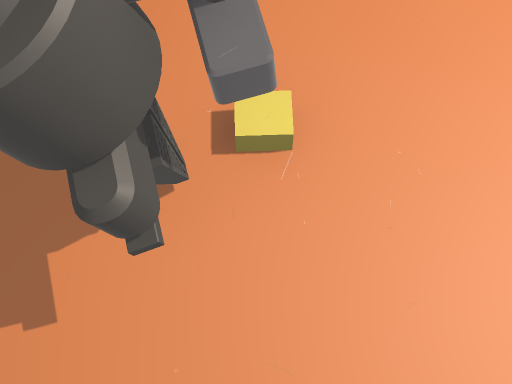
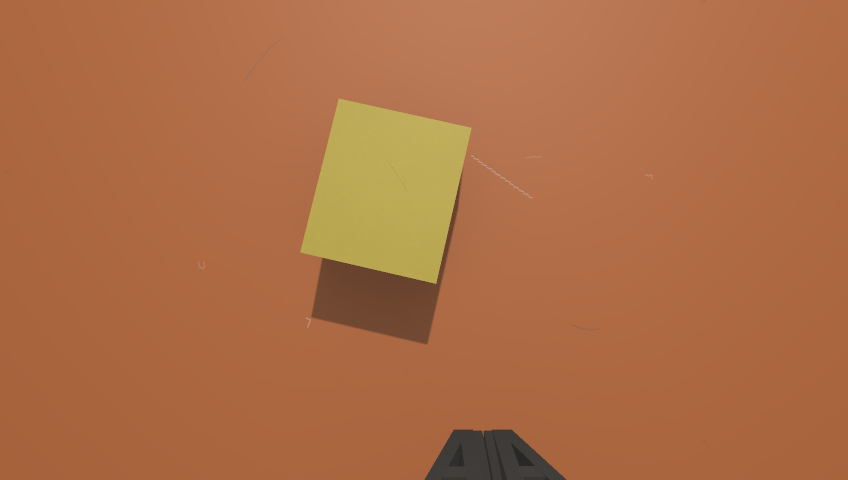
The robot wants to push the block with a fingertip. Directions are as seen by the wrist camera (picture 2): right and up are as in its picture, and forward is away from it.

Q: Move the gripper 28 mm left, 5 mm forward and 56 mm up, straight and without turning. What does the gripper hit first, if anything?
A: The block
